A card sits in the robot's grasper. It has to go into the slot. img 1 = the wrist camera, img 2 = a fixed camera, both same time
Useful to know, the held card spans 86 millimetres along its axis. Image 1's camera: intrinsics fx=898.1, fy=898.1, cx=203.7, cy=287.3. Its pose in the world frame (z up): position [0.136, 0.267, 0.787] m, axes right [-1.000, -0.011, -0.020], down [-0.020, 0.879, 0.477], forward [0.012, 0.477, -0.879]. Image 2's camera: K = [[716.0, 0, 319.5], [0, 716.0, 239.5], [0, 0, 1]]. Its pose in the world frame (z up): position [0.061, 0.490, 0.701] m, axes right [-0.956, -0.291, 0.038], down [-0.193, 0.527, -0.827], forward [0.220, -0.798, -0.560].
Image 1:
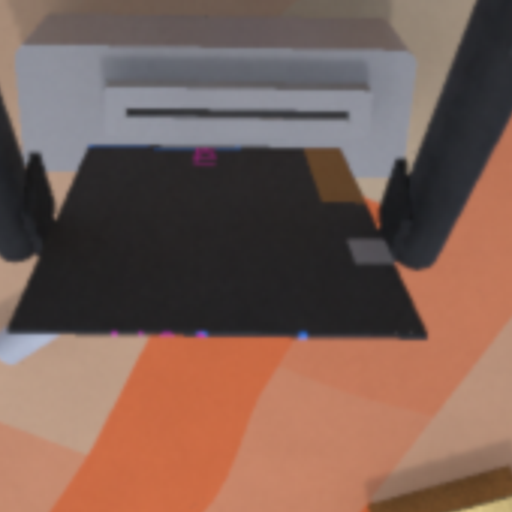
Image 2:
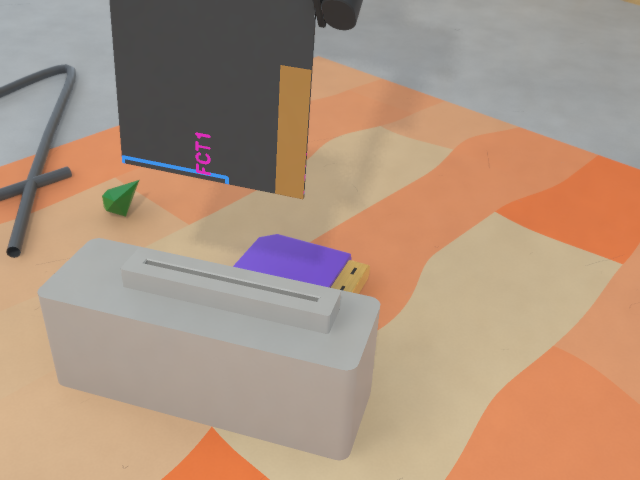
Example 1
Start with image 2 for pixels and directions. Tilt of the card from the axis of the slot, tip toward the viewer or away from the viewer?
toward

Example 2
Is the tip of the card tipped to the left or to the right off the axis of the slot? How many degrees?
2 deg left

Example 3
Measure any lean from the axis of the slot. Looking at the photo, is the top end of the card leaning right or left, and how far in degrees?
Right, 2°

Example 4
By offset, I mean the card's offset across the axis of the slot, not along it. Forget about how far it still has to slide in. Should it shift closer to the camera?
Yes

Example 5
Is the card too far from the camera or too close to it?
Too far from the camera, by 4 mm.

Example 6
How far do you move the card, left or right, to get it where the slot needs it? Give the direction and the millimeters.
4 mm right

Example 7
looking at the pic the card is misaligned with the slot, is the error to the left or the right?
to the left
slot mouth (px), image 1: x=237, y=114
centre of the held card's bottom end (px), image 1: x=214, y=147
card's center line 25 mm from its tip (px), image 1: x=215, y=184
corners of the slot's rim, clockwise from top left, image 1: x=127, y=108, x=348, y=112, x=347, y=119, x=127, y=115
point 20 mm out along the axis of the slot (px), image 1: x=238, y=141
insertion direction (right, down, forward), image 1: [0.02, -0.48, 0.88]
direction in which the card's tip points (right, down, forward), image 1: [0.01, -0.42, 0.91]
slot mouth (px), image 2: x=229, y=279
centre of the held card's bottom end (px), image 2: x=210, y=180
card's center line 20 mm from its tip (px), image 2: x=210, y=111
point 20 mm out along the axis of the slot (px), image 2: x=226, y=222
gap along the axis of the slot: 31 mm
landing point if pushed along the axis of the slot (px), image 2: x=215, y=271
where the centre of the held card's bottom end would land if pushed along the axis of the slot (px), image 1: x=215, y=104
